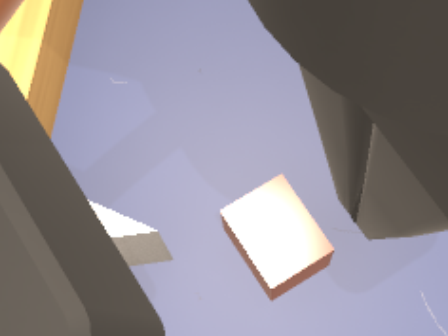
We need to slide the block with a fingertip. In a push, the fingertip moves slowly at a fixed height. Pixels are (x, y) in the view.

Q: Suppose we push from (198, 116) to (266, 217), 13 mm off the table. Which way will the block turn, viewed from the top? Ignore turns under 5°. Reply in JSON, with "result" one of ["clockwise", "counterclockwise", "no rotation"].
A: {"result": "no rotation"}

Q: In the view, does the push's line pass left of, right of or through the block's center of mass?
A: Through it

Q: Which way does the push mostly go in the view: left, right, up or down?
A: down
